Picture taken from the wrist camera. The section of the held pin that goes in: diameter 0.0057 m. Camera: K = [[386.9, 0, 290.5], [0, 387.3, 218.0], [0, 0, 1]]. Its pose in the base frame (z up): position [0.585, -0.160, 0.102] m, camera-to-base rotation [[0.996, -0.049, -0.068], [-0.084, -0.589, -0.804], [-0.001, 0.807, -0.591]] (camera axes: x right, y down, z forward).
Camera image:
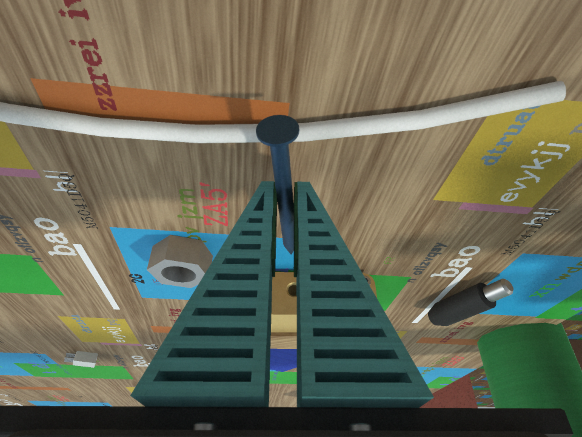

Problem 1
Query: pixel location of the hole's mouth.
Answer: (294, 289)
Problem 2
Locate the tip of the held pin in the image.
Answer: (291, 253)
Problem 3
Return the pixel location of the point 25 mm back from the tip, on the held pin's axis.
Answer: (287, 219)
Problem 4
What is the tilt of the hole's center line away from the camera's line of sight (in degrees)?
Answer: 26 degrees
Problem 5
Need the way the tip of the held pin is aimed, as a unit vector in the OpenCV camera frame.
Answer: [0.06, 0.59, 0.81]
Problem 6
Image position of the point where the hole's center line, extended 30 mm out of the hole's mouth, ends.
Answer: (295, 260)
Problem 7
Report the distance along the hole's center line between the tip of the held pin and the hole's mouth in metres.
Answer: 0.0411 m
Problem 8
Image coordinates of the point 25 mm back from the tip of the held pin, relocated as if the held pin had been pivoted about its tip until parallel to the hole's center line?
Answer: (292, 219)
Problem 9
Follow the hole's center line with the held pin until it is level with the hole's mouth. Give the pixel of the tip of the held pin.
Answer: (289, 294)
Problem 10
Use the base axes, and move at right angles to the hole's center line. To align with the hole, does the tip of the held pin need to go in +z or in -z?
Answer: -z
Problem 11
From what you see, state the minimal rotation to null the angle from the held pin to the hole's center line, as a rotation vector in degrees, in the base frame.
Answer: [0, 0, -4]
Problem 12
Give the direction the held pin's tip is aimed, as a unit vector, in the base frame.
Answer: [-0.03, -1.00, 0.00]
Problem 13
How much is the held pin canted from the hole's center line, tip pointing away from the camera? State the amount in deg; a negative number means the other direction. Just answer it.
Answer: 0
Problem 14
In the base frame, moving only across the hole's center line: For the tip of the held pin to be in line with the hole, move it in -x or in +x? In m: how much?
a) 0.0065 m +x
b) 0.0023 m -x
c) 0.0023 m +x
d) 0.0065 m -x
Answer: c
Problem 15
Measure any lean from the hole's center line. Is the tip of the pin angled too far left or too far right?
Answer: Too far right
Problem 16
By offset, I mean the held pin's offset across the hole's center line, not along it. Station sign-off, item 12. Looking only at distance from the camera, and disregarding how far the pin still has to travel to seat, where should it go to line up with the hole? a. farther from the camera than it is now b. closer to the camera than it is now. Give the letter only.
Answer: a
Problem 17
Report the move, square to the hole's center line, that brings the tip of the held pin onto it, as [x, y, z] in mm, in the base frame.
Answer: [2.3, -0.2, -3.0]
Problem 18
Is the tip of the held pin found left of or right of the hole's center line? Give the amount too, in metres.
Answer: left, 0.0022 m
